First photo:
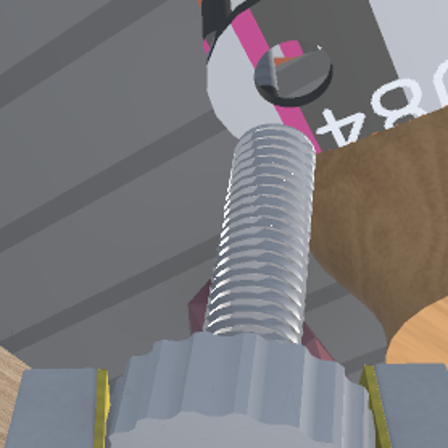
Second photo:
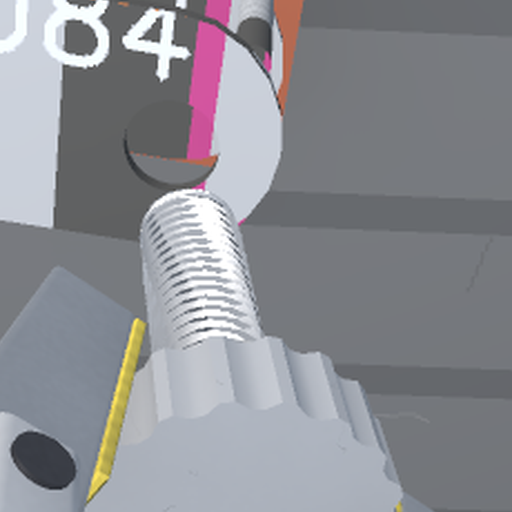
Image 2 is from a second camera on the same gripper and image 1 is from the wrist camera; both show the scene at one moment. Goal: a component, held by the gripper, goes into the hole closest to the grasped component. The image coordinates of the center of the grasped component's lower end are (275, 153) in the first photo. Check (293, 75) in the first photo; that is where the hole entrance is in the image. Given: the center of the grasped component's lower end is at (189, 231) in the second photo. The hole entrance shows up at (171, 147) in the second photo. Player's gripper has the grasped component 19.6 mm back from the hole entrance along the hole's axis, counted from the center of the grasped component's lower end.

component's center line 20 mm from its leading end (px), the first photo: (262, 256)
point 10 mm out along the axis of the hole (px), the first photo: (299, 113)
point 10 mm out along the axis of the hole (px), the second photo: (165, 177)
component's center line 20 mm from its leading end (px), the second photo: (204, 324)
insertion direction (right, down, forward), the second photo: [0.00, -0.59, 0.81]
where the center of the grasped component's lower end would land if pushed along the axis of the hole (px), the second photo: (199, 166)
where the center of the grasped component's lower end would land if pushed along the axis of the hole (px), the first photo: (265, 75)
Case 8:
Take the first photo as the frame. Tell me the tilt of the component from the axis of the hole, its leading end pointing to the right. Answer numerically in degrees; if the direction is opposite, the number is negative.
9
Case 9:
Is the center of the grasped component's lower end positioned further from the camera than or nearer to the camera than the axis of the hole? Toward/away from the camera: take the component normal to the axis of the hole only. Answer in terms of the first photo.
nearer
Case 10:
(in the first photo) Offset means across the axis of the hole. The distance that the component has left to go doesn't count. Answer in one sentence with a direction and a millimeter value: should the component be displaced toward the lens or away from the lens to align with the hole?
It should be displaced 0.9 mm away from the lens.
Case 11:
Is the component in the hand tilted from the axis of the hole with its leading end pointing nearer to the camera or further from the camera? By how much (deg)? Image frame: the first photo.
0°
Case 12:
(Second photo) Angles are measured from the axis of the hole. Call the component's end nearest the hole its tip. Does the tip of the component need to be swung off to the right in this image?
Yes.
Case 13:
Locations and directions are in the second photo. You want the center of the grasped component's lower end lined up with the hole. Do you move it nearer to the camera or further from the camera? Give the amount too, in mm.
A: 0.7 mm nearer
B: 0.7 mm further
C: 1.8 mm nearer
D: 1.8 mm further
C
